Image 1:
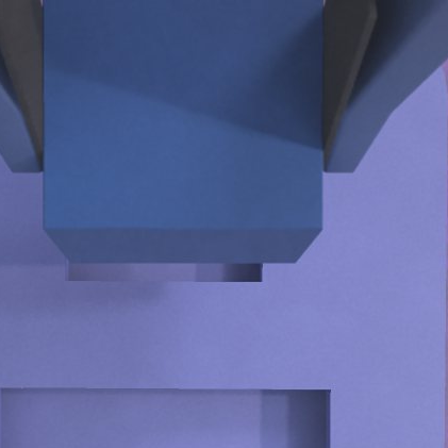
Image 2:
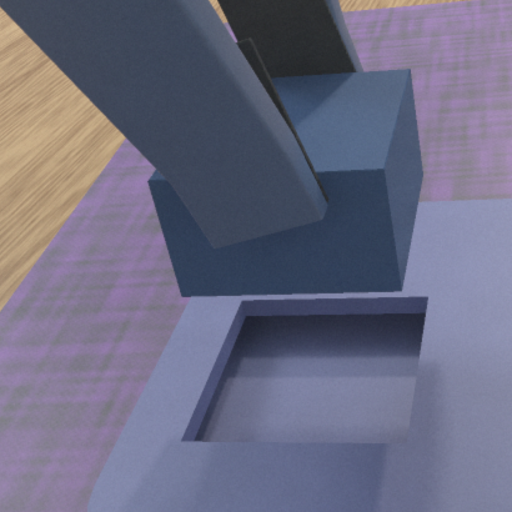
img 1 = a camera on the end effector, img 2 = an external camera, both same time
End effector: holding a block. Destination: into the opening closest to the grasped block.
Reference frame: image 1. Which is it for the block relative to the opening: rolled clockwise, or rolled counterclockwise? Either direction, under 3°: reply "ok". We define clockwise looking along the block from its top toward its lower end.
ok
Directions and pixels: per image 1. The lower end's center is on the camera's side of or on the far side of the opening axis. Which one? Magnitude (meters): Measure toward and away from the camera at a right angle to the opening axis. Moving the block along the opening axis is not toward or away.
0.0045 m to the camera's side
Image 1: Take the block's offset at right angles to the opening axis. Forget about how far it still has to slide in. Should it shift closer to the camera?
No
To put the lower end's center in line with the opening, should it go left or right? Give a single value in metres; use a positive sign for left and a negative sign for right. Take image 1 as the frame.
0.0046
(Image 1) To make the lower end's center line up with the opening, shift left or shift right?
Left
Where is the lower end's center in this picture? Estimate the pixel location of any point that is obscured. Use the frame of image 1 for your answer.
x=183, y=150
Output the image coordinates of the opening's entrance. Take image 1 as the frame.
x=164, y=182
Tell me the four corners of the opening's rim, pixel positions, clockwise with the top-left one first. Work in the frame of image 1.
x=65, y=82, x=263, y=83, x=262, y=282, x=65, y=280
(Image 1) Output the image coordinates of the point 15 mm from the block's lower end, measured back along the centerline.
x=183, y=120
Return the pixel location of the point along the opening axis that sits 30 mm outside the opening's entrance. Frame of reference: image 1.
x=160, y=137
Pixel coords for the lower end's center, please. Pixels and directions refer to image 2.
x=312, y=232
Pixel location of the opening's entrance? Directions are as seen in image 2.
x=314, y=363
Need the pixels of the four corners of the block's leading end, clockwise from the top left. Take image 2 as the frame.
x=240, y=184, x=423, y=175, x=402, y=292, x=181, y=297
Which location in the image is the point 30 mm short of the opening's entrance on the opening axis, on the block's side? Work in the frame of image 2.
x=292, y=260
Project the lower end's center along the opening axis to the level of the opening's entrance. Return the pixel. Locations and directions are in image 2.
x=335, y=349
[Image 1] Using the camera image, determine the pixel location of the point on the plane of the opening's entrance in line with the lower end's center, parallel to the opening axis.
x=183, y=199
